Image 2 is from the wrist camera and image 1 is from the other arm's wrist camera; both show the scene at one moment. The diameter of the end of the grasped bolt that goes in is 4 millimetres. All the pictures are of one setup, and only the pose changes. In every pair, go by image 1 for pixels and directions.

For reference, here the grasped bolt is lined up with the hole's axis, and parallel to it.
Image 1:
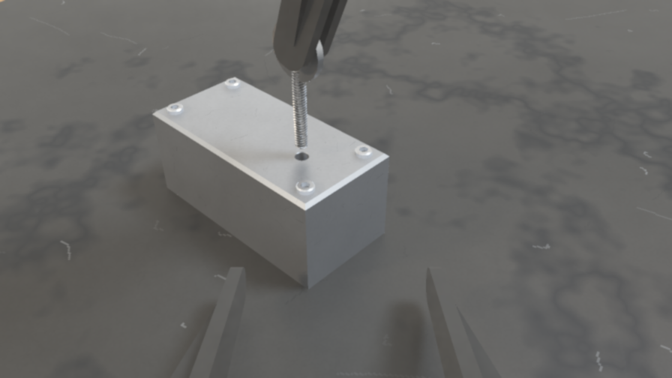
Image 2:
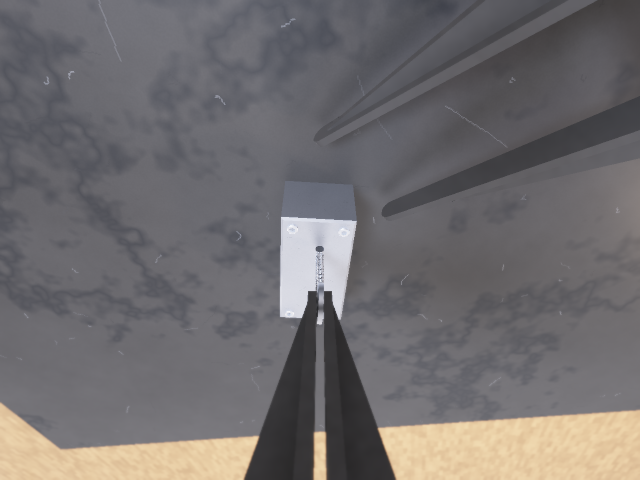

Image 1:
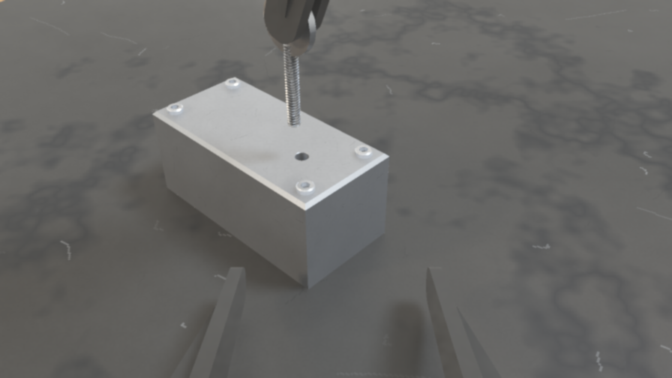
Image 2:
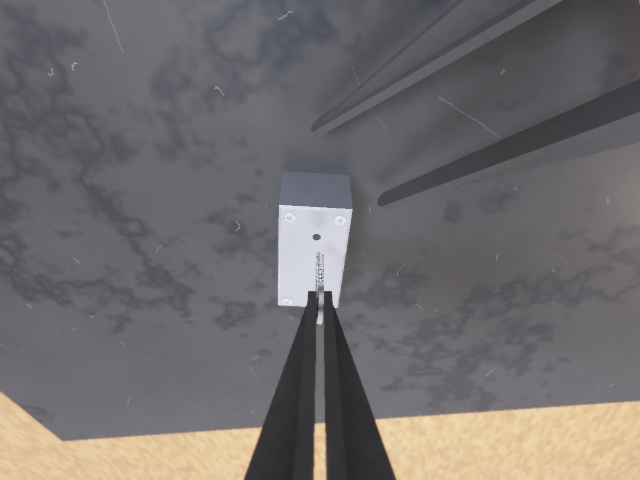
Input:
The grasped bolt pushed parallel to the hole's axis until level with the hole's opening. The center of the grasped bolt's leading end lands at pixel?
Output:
[295, 157]
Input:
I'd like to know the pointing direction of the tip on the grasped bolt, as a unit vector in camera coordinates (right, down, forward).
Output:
[0.00, 0.79, 0.61]

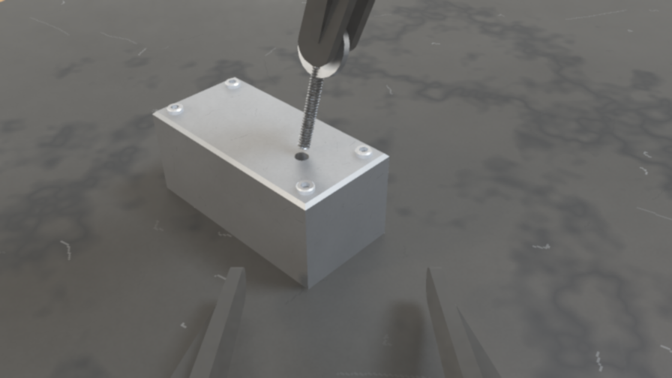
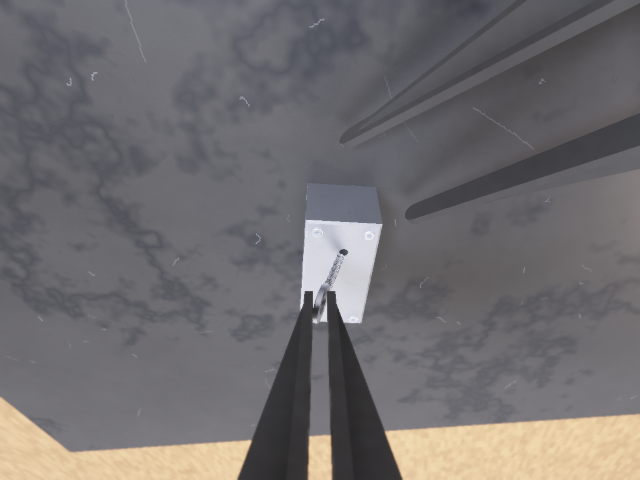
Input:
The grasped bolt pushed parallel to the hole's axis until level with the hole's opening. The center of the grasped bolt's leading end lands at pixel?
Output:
[303, 153]
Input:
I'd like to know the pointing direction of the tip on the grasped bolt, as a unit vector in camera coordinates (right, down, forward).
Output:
[-0.20, 0.90, 0.39]

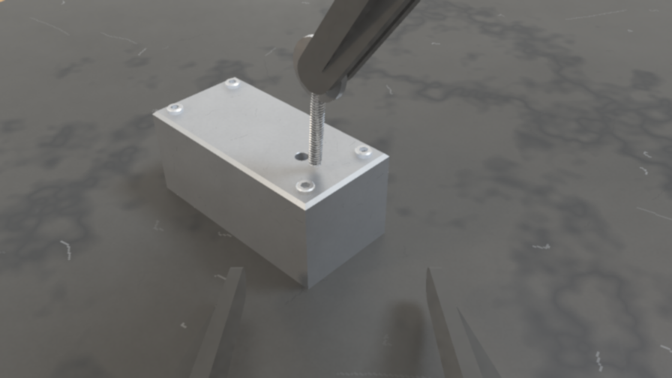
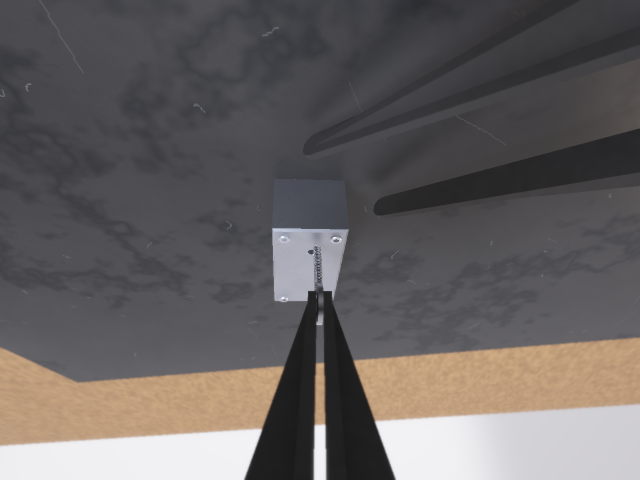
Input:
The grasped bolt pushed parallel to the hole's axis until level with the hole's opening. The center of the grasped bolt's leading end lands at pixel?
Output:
[315, 169]
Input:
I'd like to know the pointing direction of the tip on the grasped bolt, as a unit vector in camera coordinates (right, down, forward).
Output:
[-0.06, 0.76, 0.64]

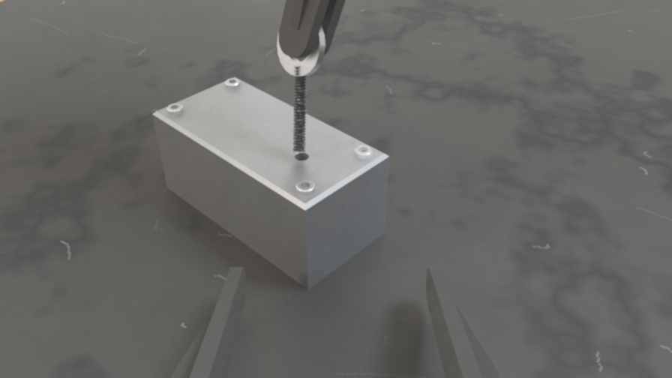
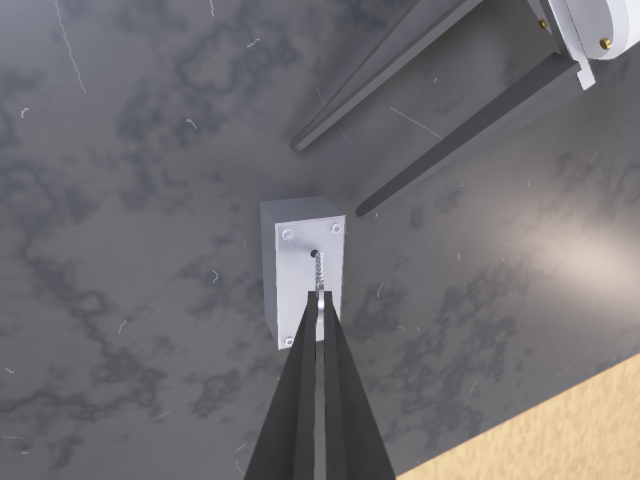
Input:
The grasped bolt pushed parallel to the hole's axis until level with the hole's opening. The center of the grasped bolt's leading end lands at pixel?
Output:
[299, 159]
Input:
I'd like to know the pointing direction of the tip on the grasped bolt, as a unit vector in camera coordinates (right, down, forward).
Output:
[-0.03, 0.98, 0.21]
